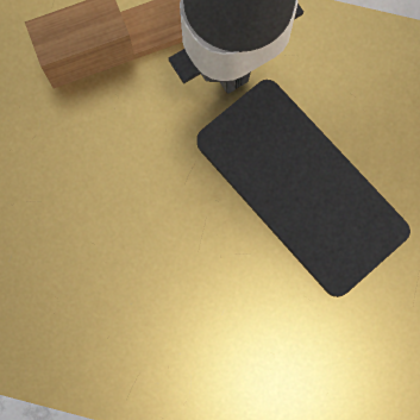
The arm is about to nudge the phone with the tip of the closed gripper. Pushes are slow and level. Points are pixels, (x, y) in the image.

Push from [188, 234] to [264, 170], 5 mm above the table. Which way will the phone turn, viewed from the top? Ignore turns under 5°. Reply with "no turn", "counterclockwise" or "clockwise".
clockwise
